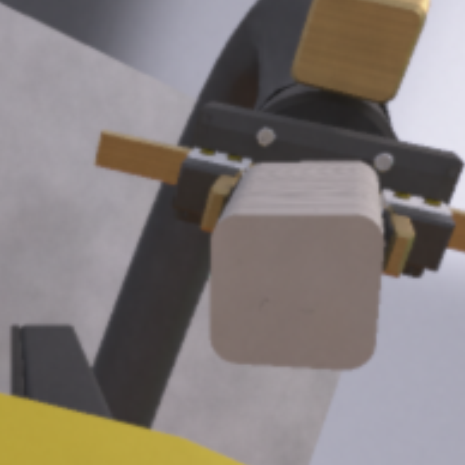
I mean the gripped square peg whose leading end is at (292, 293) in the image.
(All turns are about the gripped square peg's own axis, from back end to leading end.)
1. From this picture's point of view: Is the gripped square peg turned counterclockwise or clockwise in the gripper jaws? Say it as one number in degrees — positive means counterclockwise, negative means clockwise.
14
